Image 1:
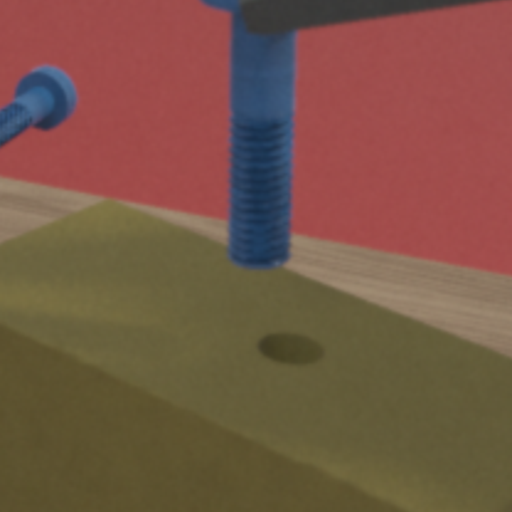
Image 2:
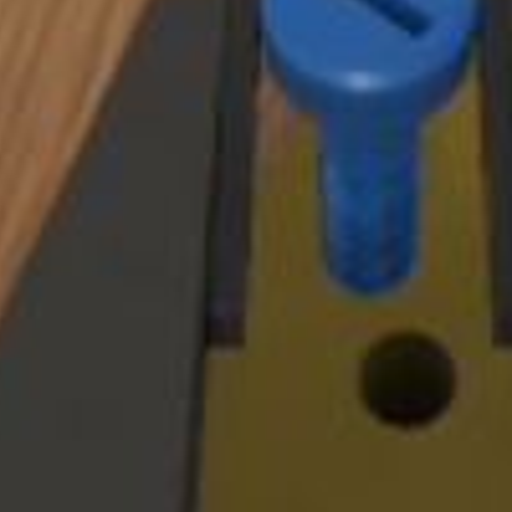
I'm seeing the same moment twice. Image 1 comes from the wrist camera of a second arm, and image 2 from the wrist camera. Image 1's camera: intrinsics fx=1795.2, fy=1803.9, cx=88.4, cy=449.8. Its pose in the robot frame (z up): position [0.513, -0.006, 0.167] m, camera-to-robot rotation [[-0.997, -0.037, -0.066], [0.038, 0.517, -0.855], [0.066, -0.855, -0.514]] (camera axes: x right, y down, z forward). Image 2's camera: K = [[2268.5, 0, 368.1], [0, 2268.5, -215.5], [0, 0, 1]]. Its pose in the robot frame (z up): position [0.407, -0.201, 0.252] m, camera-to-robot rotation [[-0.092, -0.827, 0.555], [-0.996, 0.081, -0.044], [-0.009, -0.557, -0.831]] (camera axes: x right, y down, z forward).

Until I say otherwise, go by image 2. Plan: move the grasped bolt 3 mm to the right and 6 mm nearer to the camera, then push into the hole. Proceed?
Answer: Not yet. Swing the grasped bolt's back end 6° nearer to the camera, pivoting on its tip. Then make that move, and slide it straight in.
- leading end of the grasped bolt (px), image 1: (259, 257)
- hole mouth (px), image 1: (290, 348)
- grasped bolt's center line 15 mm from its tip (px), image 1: (261, 140)
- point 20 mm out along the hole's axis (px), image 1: (311, 203)
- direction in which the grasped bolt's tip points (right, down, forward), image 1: [0.03, 0.86, 0.50]
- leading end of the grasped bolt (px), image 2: (368, 254)
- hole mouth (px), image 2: (406, 379)
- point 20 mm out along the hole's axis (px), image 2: (408, 293)
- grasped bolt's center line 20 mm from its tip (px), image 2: (368, 129)
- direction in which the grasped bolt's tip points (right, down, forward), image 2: [0.00, 0.63, 0.77]
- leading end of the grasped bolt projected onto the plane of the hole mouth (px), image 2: (370, 315)
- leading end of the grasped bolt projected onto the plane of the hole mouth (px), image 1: (246, 356)
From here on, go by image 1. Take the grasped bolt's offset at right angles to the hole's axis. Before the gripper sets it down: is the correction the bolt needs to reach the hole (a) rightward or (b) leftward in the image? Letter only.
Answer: a
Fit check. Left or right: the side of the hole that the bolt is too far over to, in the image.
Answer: Left
